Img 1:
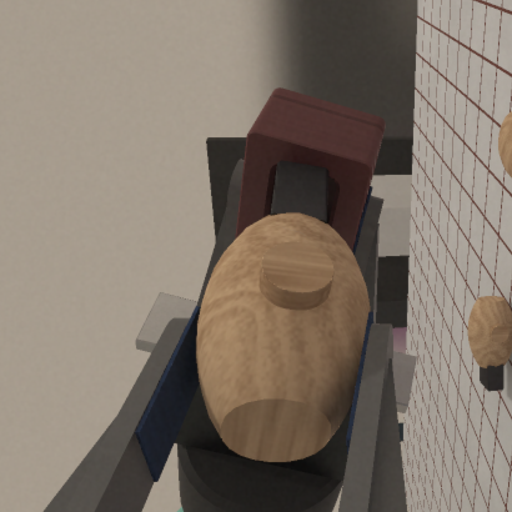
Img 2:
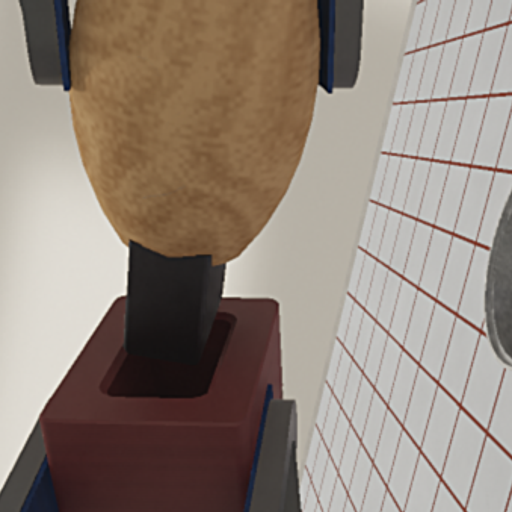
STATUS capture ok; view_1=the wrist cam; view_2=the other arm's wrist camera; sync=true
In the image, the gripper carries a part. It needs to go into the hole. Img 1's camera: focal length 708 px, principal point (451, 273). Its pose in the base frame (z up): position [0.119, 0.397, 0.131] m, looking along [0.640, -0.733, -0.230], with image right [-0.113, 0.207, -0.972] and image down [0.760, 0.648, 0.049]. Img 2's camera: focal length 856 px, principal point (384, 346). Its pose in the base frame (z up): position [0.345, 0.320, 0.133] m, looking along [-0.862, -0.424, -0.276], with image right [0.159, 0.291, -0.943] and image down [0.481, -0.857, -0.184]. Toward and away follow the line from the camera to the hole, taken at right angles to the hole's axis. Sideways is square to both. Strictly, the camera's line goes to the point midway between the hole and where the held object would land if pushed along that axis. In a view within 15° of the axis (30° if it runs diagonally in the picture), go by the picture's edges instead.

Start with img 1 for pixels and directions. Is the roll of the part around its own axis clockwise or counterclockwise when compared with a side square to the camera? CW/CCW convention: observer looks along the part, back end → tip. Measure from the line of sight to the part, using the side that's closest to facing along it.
clockwise

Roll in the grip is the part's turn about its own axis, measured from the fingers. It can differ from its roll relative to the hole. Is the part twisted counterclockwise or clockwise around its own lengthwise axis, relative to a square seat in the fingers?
clockwise

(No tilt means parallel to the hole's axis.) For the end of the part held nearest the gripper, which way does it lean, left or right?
right

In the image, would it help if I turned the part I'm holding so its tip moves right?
Yes

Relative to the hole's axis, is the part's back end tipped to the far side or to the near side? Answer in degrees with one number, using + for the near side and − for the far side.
-1

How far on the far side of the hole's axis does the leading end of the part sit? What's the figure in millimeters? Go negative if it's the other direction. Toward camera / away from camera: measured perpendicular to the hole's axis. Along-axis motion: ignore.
-5.7

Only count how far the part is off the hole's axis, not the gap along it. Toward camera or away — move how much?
5.7 mm away from the camera.
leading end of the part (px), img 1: (297, 199)
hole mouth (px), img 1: (298, 215)
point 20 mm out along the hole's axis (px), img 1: (277, 267)
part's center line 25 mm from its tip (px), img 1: (290, 274)
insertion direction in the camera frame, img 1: [0.07, -0.64, 0.77]
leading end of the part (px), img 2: (176, 323)
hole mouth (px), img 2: (173, 350)
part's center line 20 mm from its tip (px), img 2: (186, 211)
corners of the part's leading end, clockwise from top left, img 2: (157, 286), (221, 298), (197, 366), (124, 353)
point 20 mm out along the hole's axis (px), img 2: (159, 230)
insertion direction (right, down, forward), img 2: [-0.02, 0.87, 0.48]
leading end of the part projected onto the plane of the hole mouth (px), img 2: (177, 332)
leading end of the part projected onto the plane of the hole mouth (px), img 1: (299, 196)
